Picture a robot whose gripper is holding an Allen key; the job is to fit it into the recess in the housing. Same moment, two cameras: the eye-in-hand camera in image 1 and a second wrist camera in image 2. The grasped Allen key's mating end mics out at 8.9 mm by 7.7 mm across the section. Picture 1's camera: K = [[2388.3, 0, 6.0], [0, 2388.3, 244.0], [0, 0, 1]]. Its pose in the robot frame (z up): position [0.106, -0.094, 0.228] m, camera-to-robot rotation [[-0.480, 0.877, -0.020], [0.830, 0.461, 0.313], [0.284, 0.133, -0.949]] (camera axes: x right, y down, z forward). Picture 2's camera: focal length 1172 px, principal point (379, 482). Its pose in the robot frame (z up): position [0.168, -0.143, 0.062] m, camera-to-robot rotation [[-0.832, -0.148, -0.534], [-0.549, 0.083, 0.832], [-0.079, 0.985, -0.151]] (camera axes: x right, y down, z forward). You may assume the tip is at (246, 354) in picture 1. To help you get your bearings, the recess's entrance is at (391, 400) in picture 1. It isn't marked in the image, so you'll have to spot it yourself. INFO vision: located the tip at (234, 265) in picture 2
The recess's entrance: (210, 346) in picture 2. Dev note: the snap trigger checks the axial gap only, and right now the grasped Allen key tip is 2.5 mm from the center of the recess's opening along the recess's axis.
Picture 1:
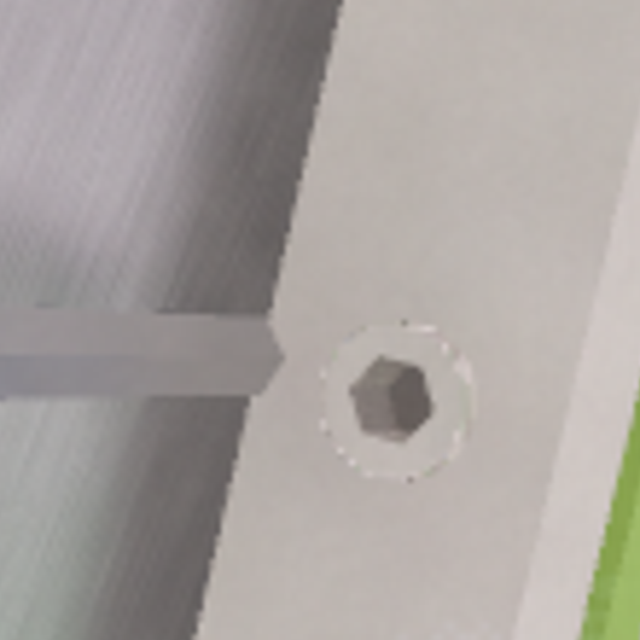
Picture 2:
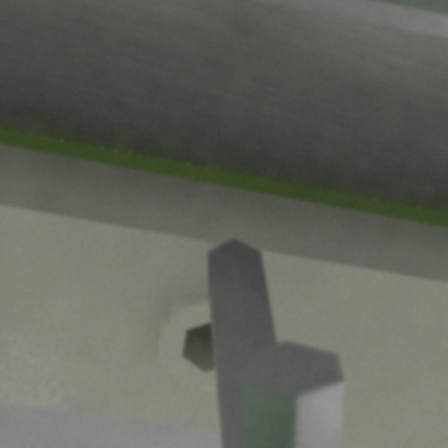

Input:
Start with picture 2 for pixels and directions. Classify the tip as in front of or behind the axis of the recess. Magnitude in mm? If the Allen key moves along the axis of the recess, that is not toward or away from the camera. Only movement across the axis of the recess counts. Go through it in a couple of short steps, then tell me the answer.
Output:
Picture 2: tip at (234, 265), recess at (210, 346)
Picture 1: tip at (246, 354), recess at (391, 400)
Let g be the gap along the axis, d the offset away from picture 2's camera, and s the offset to the right in picture 2
s ≈ 4.8 mm
In picture 2 it looks -11.5 mm out along the axis: 0.48 g + 0.88 d - 0.02 s = -11.5
In picture 1 it looks 14.3 mm out along the axis: 0.35 g - 0.94 d - 0.02 s = 14.3
Solving: g = 2.6 mm, d = -14.4 mm
So: 14.4 mm in front
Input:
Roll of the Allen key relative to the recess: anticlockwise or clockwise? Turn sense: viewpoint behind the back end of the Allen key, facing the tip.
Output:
Anticlockwise
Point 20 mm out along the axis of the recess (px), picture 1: (313, 402)
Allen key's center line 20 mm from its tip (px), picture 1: (159, 353)
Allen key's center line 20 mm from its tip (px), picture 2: (242, 329)
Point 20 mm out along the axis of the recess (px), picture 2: (215, 415)
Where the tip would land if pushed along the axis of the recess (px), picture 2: (233, 257)
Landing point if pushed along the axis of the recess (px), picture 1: (256, 355)
